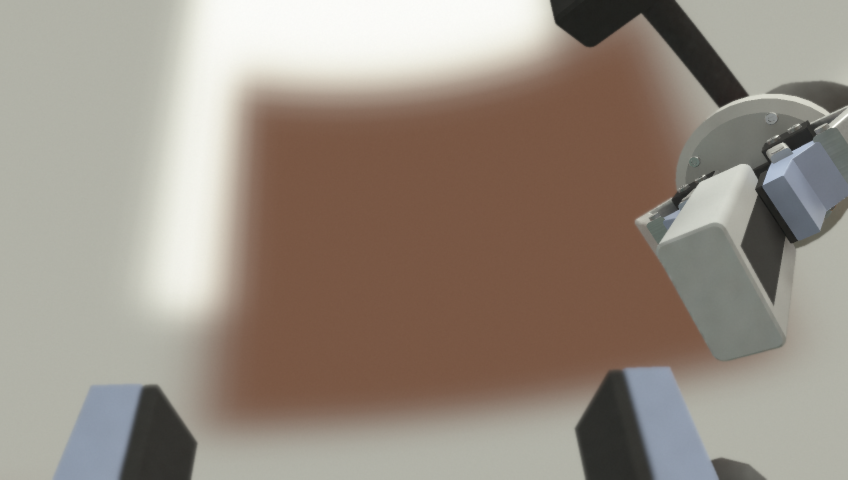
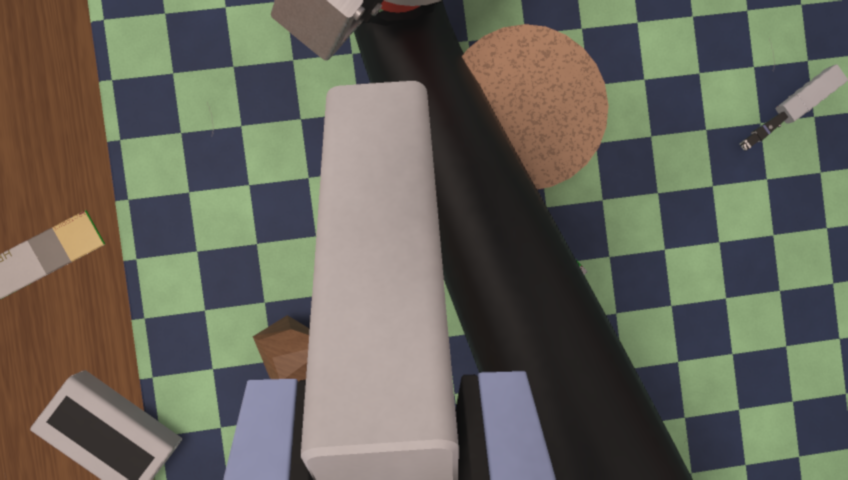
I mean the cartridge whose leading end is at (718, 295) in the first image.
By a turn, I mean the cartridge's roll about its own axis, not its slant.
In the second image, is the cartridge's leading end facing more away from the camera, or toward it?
Away
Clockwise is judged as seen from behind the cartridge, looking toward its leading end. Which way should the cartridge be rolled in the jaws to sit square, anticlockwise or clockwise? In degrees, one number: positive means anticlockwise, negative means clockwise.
-4
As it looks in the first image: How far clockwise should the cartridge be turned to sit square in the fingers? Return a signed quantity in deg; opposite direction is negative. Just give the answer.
-4
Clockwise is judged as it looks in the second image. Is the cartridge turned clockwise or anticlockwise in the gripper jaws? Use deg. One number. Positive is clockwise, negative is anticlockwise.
-4
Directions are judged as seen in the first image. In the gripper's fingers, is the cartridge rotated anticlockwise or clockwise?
Clockwise
